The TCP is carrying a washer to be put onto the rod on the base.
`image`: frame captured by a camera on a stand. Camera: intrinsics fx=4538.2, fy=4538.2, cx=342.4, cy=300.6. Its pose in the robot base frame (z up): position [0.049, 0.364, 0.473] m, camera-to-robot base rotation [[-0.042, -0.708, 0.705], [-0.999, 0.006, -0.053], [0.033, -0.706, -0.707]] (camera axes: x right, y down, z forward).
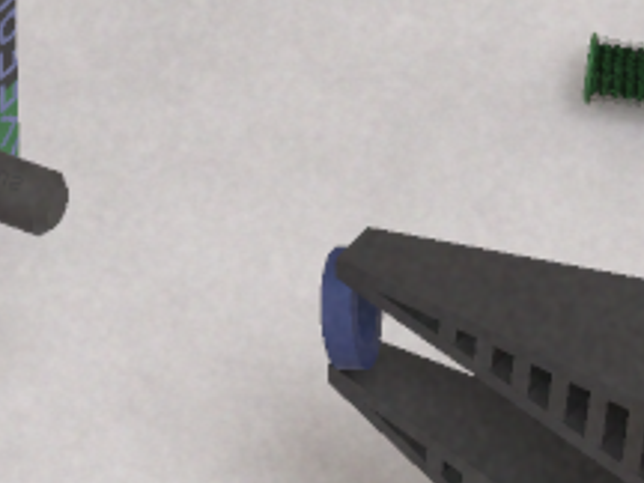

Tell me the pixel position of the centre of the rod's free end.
(58,207)
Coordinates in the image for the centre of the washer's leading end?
(336,308)
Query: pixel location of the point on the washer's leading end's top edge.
(336,246)
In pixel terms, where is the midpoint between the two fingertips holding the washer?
(347,305)
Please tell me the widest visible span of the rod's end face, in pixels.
46
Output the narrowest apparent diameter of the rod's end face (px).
16
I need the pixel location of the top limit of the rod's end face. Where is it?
(66,185)
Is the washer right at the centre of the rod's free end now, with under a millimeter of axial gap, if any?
no
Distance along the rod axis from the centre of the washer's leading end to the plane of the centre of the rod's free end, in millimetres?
41 mm
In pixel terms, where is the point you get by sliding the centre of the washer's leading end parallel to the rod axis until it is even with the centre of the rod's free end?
(58,207)
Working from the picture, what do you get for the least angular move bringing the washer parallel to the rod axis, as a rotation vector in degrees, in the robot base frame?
[12, -6, -15]
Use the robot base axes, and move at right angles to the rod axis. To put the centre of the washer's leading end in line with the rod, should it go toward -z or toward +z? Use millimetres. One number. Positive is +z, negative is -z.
0
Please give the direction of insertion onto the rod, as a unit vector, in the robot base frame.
[0.47, 0.88, 0.00]
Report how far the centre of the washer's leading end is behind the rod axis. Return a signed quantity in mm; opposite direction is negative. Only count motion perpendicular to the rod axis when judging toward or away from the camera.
0
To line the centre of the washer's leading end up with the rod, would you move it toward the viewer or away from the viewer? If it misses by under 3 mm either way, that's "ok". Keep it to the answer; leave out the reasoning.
ok
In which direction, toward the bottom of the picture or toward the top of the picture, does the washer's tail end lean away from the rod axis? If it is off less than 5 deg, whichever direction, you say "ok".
up
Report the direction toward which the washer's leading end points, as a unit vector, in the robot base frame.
[0.21, 0.95, -0.23]
